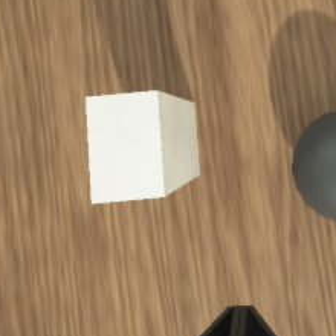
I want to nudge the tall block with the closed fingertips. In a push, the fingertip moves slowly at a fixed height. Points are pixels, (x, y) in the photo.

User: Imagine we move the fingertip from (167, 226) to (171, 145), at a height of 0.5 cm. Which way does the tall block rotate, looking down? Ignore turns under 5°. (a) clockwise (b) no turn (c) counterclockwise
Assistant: b
